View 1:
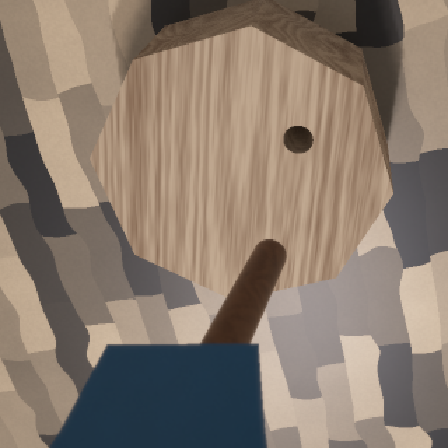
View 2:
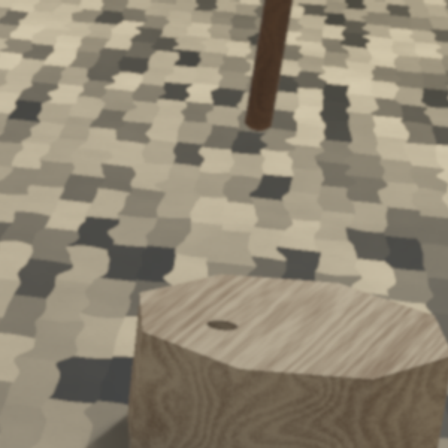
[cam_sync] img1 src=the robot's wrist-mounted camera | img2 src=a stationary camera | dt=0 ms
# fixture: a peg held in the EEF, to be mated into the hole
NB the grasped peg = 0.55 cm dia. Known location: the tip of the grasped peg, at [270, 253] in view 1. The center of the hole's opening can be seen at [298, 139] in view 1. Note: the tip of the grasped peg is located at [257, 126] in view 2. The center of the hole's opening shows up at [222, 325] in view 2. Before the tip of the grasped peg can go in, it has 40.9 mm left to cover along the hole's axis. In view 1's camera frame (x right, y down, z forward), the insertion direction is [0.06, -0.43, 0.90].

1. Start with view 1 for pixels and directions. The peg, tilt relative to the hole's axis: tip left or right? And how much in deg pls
Right, 6°
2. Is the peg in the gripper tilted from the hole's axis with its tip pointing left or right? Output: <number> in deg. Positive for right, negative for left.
6
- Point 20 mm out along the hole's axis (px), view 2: [233, 231]
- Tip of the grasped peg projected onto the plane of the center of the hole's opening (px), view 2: [233, 323]
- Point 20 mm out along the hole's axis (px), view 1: [291, 181]
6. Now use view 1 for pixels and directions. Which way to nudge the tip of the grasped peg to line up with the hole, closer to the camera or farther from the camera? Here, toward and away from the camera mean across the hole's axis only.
Closer
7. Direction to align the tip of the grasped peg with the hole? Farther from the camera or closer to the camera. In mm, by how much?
Closer, 2.9 mm
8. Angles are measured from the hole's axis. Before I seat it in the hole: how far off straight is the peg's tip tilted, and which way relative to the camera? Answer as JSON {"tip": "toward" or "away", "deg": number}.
{"tip": "away", "deg": 10}
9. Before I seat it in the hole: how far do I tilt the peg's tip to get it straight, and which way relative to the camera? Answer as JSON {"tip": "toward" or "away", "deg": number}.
{"tip": "toward", "deg": 10}
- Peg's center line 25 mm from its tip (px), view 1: [235, 324]
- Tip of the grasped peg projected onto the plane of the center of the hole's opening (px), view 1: [290, 150]
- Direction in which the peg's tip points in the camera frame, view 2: [-0.07, 0.80, 0.59]
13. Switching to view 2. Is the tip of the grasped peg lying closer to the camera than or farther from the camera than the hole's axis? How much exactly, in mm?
Farther, 2.3 mm
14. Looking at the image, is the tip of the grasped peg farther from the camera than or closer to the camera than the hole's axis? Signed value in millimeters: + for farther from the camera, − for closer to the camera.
2.3
